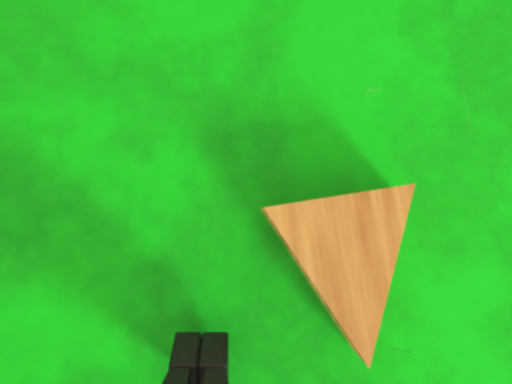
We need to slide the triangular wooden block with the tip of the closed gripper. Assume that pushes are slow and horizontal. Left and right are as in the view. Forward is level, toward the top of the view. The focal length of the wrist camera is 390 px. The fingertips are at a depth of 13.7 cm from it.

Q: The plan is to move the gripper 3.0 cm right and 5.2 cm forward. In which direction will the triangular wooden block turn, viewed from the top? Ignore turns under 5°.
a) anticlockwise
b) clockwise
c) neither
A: b

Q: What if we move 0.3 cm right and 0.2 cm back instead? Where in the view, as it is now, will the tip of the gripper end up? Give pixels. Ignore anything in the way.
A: (209, 358)
